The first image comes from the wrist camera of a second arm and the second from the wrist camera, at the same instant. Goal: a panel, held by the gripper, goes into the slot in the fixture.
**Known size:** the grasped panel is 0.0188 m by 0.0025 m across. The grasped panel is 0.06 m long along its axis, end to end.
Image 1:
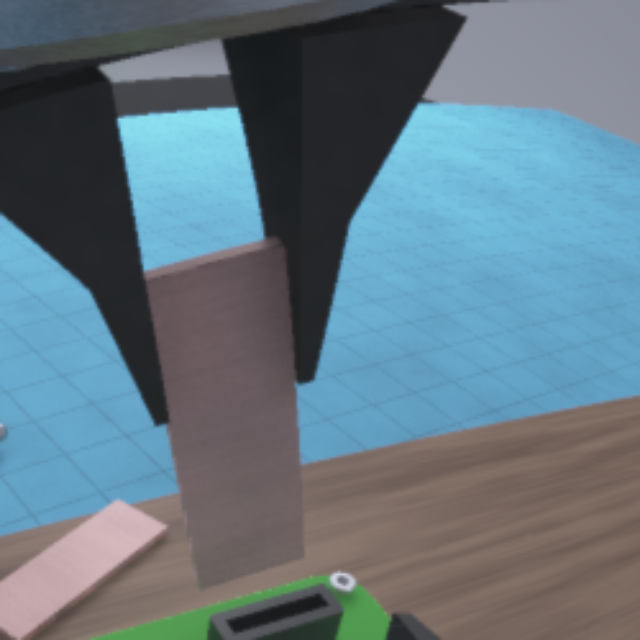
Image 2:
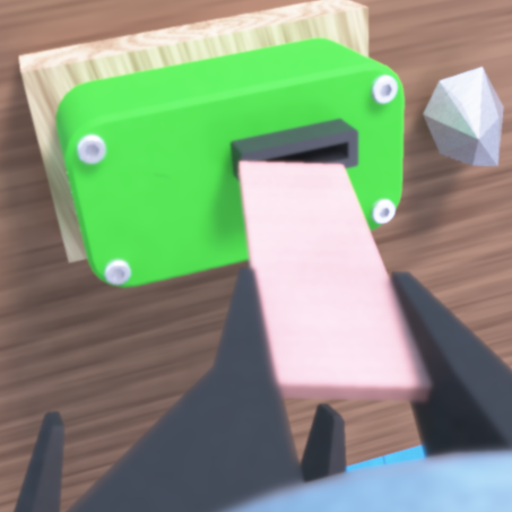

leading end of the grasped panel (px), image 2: x=290, y=169
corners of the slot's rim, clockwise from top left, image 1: x=224, y=620, x=319, y=592, x=329, y=605, x=234, y=634

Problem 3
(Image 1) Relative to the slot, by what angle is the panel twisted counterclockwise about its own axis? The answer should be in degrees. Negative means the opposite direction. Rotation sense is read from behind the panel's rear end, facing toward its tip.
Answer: -8.8

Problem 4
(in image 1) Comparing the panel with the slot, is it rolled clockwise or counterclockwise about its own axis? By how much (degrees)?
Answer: 8.8 degrees clockwise

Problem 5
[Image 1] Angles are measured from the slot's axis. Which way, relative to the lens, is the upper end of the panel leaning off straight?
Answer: Toward the lens

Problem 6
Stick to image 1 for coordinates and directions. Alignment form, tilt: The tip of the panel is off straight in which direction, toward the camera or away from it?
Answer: The tip is off straight by 10.6° away from the camera.
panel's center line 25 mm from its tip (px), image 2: x=308, y=238
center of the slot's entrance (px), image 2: x=301, y=160
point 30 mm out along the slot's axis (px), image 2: x=367, y=221
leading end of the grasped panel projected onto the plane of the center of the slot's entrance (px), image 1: x=243, y=609

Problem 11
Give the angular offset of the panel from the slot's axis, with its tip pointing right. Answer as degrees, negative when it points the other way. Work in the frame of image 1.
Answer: 9.5

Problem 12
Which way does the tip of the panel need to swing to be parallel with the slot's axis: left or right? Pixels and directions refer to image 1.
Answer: left

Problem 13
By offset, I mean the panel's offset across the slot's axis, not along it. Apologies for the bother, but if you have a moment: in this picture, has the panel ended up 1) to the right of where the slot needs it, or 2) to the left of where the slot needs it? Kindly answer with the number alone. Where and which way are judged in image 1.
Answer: 2

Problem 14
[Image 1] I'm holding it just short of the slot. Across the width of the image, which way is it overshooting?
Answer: To the left.
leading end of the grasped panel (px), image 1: x=250, y=569
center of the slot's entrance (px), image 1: x=278, y=612
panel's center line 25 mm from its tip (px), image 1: x=238, y=462
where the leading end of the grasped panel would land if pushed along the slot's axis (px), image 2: x=273, y=152
